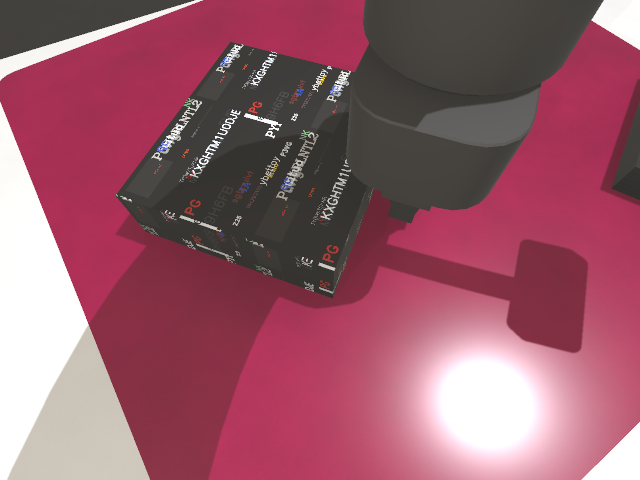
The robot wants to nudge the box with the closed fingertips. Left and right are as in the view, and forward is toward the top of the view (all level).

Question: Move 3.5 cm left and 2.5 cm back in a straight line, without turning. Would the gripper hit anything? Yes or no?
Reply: Yes
